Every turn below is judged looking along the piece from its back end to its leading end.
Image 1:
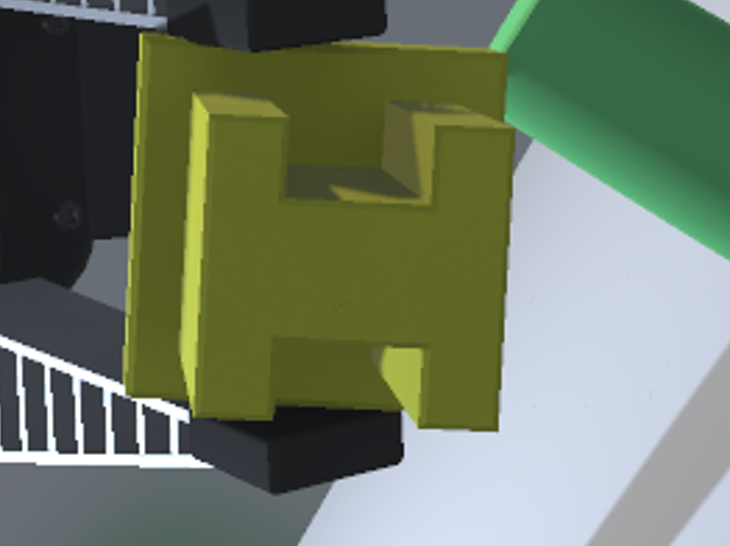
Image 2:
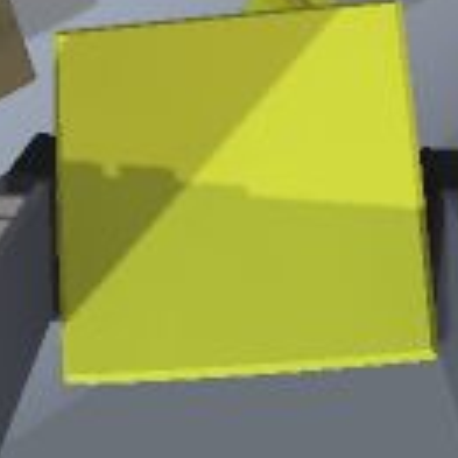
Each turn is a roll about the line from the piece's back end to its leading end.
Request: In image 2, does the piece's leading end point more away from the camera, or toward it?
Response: away
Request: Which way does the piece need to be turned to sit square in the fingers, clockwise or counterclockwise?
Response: clockwise
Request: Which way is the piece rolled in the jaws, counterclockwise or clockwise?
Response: counterclockwise
